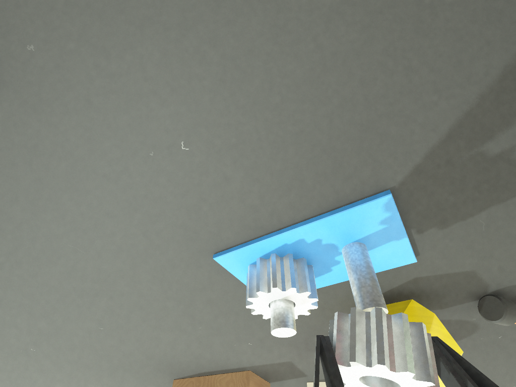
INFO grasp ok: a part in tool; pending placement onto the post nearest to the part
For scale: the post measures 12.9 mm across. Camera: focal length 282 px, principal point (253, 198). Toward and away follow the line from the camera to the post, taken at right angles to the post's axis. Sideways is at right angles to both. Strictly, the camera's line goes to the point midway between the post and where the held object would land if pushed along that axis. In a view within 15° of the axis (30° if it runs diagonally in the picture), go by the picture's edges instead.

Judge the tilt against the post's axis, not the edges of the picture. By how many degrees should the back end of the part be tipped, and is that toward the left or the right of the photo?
13°, toward the right.
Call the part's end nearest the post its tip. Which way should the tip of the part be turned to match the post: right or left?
Left
